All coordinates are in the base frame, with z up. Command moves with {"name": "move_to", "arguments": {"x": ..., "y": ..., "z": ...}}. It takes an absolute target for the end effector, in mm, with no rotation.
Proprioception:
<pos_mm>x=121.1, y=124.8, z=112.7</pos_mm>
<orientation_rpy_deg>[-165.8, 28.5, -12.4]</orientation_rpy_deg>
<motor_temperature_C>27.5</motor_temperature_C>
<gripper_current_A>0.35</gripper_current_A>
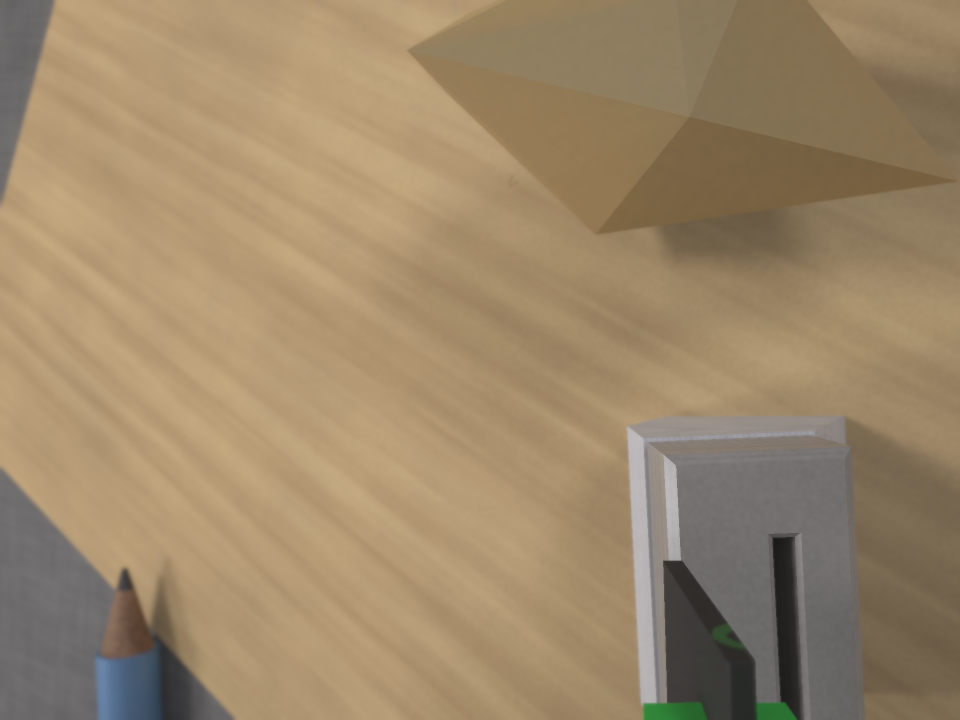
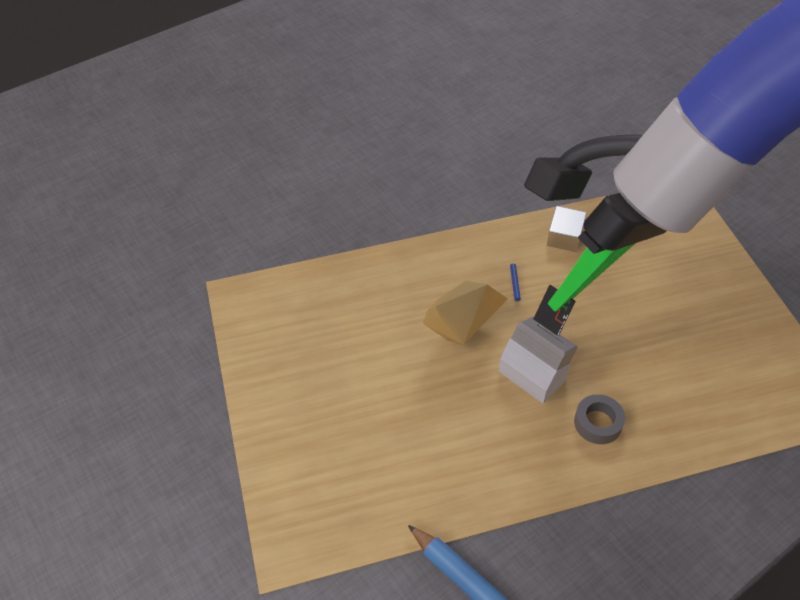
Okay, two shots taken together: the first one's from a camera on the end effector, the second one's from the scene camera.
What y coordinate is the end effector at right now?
124.8 mm
